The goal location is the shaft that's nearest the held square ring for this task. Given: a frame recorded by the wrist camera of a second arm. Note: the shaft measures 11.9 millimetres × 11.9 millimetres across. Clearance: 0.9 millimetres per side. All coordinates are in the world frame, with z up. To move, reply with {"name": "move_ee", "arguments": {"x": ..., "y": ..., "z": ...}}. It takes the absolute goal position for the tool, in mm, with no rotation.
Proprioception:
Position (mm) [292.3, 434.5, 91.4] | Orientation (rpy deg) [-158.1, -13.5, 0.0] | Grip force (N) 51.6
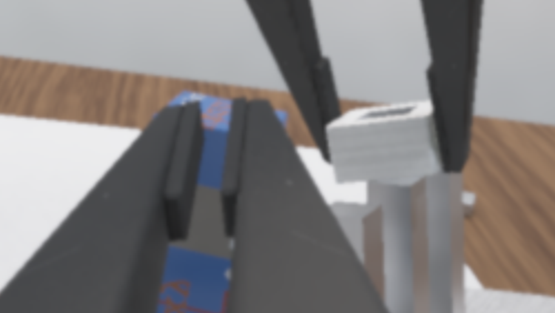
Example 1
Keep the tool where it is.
{"name": "move_ee", "arguments": {"x": 292.3, "y": 434.5, "z": 91.4}}

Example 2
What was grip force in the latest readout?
51.6 N
